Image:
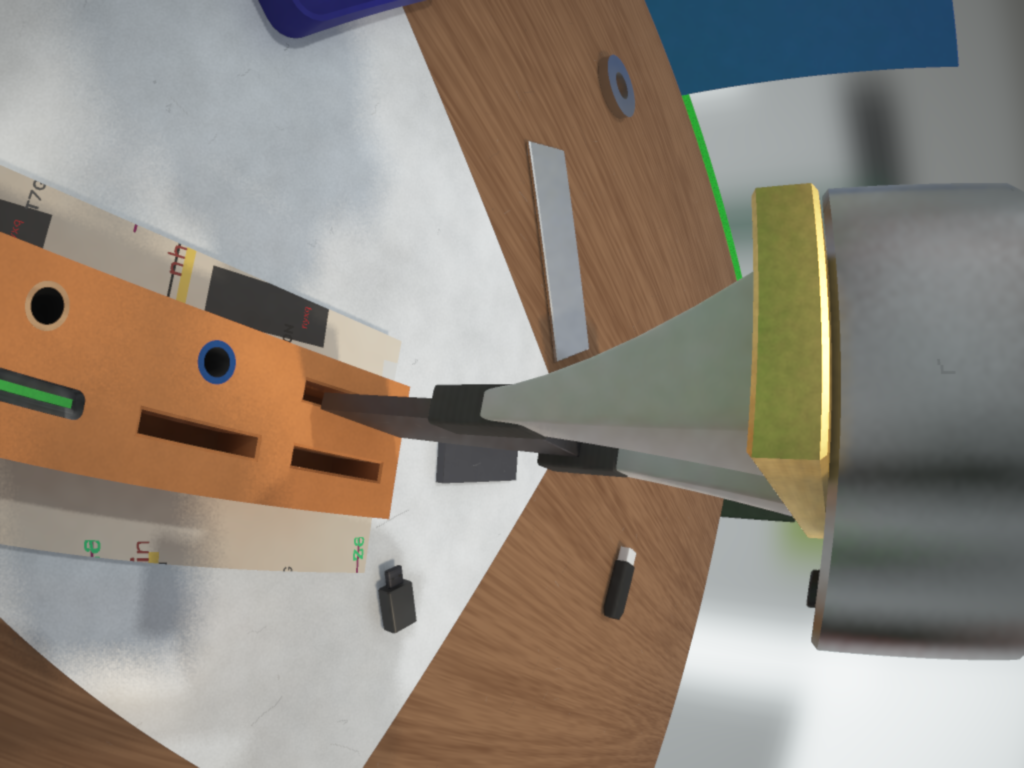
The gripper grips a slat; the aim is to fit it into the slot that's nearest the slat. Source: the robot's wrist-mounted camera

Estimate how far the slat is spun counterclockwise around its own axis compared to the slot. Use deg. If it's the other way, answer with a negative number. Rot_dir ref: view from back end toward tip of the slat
-4

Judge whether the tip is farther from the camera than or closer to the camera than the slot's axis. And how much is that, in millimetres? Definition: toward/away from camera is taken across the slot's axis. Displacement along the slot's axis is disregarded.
1.3 mm farther

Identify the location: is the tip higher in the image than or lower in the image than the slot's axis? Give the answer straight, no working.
lower

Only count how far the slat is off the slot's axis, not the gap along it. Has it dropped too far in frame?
Yes

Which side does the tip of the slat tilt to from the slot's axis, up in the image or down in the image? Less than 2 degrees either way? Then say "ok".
ok
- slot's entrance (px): (350, 403)
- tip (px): (363, 416)
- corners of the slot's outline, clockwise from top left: (307, 380), (391, 406), (388, 423), (303, 399)
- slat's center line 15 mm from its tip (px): (405, 420)
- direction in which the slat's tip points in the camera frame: [-0.83, -0.03, 0.55]
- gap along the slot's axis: 4.0 mm
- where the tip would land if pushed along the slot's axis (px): (353, 416)
